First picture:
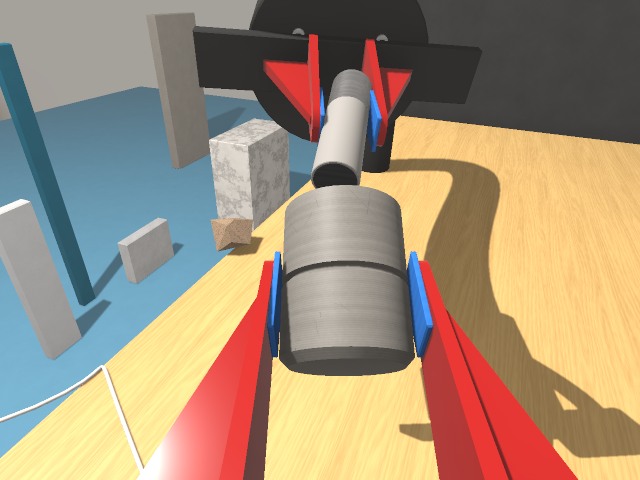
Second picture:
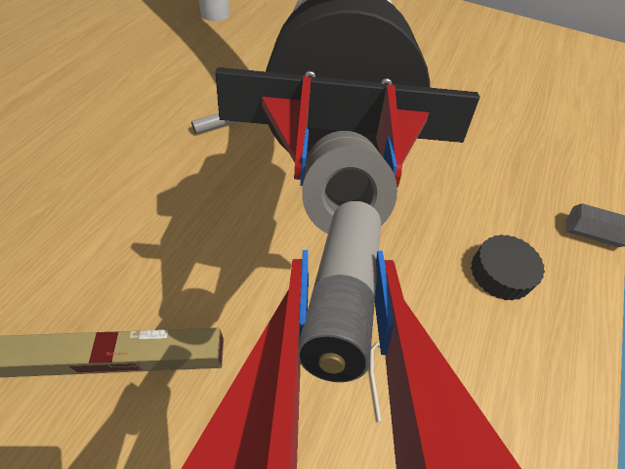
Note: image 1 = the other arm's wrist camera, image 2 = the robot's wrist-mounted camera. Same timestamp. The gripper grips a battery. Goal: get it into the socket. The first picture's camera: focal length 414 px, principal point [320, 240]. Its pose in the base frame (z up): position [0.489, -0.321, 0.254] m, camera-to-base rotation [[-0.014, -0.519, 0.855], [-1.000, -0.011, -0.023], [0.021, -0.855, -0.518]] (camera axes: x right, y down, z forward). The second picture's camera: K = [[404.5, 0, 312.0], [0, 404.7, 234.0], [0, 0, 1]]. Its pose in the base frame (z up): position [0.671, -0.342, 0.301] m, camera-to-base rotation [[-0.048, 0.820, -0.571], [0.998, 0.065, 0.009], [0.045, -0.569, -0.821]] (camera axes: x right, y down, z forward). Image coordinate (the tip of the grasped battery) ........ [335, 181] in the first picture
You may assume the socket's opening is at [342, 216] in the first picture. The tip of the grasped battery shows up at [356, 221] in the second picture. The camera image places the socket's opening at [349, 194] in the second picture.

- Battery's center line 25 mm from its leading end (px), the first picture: [344, 129]
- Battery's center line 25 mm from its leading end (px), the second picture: [346, 276]
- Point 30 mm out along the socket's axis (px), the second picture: [357, 227]
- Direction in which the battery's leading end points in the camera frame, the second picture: [0.18, -0.56, 0.81]
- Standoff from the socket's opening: 1.38 cm
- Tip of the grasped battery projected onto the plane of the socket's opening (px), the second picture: [352, 207]
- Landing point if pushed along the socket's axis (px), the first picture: [335, 223]
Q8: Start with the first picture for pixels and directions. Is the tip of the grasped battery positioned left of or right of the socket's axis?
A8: Left
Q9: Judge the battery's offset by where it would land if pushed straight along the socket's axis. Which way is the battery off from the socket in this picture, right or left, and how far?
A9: Left, 1.8 mm
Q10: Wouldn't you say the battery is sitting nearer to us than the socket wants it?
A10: No
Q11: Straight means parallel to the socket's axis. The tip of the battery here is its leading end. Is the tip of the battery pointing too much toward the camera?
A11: Yes
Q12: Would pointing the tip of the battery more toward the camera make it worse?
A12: Yes
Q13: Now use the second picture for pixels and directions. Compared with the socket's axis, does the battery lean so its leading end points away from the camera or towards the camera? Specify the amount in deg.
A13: 10° towards
